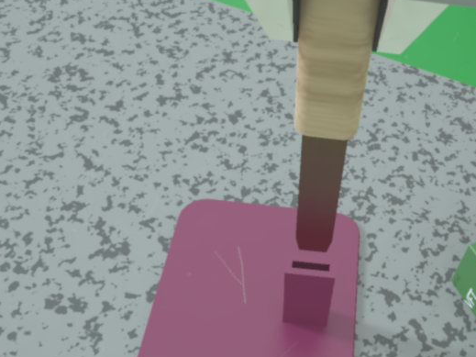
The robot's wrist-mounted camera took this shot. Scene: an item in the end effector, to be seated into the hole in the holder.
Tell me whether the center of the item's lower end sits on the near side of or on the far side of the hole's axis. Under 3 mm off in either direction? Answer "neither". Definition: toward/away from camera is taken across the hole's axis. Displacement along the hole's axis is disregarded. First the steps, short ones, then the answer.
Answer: Lower end at [312, 250], hole at [310, 266]
Gap along the axis ≈ 10.9 mm
Pushed straight in, it lands at [310, 266]
Its miss has a component of 0.0 px to the far side
Scale that way ≈ 2.42 px/mm
Offset = 0.0 / 2.42 = 0.0 mm
Answer: neither
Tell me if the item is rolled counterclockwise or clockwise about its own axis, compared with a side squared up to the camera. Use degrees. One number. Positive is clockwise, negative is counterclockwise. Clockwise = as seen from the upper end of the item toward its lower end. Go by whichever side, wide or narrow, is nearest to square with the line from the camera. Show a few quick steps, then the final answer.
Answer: Across its lower end, its midline runs from [299, 248] to [326, 251]
Square to the camera, that would run from [299, 248] to [326, 251]
So it's rolled about 0°
Answer: 0
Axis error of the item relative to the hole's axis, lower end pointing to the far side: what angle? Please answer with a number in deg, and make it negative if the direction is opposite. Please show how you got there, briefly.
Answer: Lower end at [312, 250]
50 mm back along its center line: [323, 155]
If it were straight, that would be at [323, 155]
The difference has a component of 0.0 px to the far side
At about 2.71 px/mm, that's 0.0 / 2.71 = 0.0 mm
Its upper end leans asin(0.0 / 50) = 0° that way
Answer: 0
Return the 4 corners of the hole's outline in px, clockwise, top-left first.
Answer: [292, 260], [330, 264], [329, 271], [291, 267]
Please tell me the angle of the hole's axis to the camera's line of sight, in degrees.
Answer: 30
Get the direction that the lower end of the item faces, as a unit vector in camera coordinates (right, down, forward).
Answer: [-0.10, 0.62, 0.78]
